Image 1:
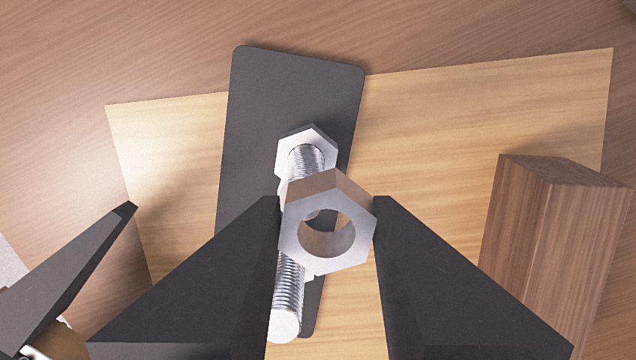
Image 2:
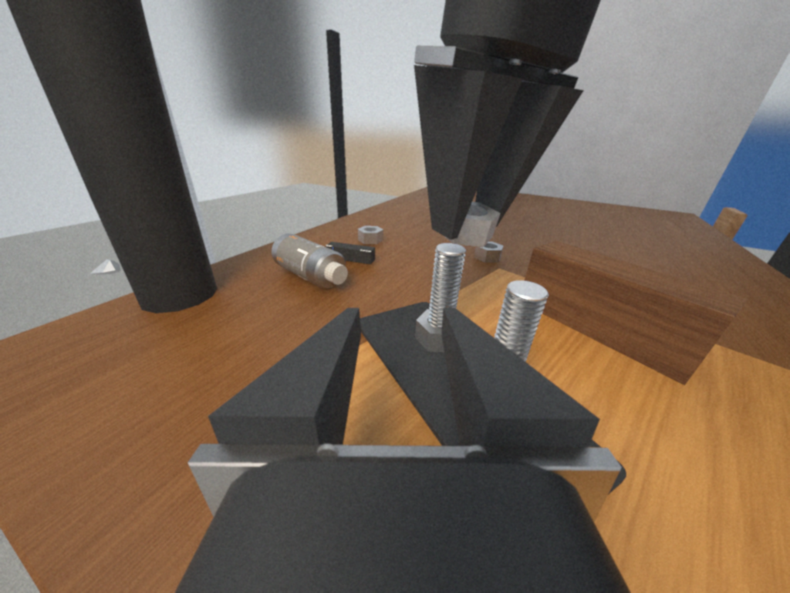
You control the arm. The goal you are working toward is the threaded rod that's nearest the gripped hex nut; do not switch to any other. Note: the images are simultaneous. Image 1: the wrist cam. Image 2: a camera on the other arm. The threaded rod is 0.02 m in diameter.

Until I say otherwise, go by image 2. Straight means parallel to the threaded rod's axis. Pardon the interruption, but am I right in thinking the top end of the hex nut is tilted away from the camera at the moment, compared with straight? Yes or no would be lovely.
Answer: No
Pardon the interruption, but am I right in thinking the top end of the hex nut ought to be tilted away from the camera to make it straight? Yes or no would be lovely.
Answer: Yes
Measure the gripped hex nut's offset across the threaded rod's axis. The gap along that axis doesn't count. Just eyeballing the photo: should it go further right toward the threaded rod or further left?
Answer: It should go further left.
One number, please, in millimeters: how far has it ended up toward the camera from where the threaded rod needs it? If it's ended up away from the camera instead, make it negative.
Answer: -7.1 mm
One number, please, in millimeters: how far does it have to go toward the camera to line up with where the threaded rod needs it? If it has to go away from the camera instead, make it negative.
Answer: +7.1 mm
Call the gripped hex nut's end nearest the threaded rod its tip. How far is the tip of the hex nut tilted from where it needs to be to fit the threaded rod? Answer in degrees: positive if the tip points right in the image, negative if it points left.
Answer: -6°
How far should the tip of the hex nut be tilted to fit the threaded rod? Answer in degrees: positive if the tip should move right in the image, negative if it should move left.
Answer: +6°
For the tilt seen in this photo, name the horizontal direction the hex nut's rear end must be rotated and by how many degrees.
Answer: Left, 6°
